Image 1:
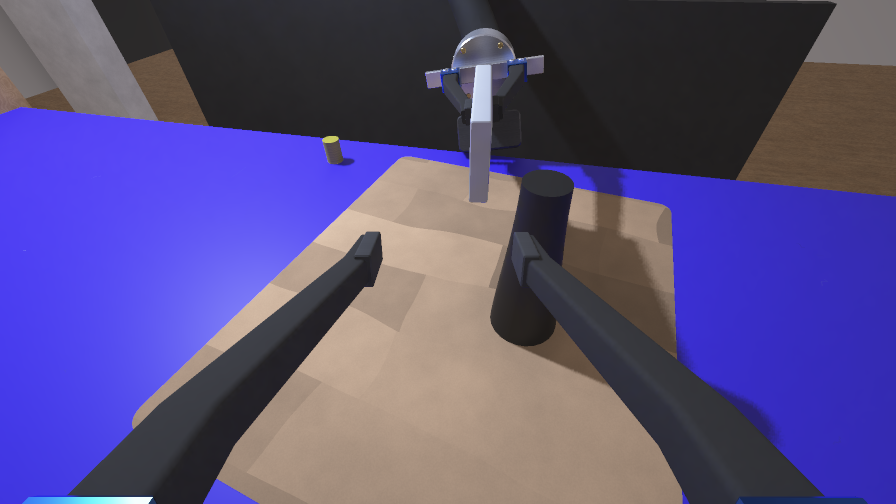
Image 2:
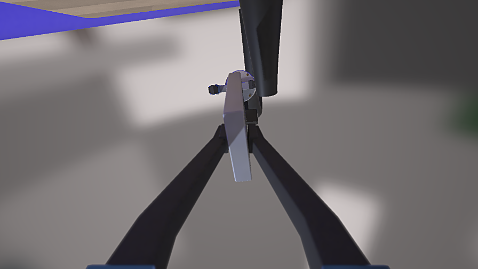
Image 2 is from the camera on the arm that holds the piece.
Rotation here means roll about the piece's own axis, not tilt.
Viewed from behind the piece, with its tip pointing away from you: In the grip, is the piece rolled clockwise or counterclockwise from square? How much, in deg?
Counterclockwise, 8°

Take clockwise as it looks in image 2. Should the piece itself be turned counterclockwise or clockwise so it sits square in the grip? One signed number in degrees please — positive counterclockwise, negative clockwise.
-8

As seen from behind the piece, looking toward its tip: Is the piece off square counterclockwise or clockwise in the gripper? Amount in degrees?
Counterclockwise, 8°
